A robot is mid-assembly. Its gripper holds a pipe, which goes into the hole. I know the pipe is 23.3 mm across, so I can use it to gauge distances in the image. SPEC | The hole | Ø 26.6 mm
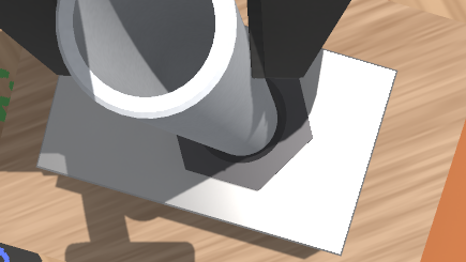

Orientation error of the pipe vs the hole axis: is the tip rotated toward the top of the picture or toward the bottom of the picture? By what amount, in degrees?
2° up

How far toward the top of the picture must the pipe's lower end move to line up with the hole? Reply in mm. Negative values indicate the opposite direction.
1

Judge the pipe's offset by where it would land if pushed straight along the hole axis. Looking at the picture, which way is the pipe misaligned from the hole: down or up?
Down

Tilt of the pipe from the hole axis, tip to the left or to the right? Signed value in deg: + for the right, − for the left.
2

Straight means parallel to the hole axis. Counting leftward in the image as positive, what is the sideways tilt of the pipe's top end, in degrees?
2°

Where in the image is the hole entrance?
[239, 116]

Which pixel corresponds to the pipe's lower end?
[240, 118]

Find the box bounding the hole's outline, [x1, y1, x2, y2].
[198, 73, 281, 157]

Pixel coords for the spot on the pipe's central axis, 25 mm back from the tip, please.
[230, 108]

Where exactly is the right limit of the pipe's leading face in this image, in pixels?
[277, 118]

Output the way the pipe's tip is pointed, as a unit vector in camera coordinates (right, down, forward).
[0.05, -0.13, 0.99]

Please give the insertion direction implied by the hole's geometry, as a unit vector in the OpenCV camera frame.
[0.02, -0.09, 1.00]

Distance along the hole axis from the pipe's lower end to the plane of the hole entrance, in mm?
Hard to tell from nearly end-on: about 0 to 13 mm. A side view would help.

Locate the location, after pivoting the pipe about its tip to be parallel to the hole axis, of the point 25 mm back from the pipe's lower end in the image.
[233, 104]

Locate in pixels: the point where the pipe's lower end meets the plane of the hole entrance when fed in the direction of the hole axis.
[241, 119]

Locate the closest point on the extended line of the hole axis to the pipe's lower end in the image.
[239, 115]
